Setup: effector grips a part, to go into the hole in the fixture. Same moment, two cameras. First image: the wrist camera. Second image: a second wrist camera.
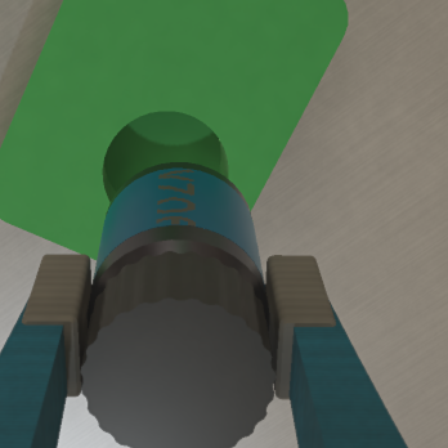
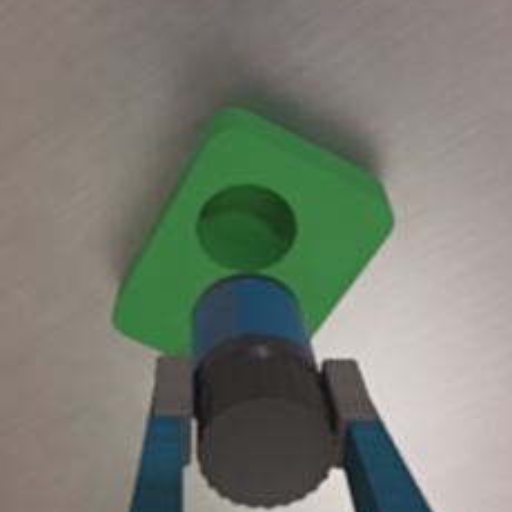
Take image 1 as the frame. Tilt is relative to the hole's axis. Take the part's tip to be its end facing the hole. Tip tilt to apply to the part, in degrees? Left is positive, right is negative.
+5.1°
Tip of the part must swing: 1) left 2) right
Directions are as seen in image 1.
1
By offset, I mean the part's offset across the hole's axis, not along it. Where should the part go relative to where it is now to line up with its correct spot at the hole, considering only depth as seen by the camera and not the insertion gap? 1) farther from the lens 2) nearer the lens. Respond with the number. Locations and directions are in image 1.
1
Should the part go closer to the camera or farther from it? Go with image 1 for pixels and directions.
Farther
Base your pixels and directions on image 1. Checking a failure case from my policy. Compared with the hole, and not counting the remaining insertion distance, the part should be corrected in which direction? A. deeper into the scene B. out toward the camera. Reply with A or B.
A
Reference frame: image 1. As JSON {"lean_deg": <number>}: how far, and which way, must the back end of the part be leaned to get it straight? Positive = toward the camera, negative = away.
{"lean_deg": 4.5}
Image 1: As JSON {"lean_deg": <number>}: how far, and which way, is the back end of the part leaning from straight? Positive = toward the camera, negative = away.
{"lean_deg": -4.5}
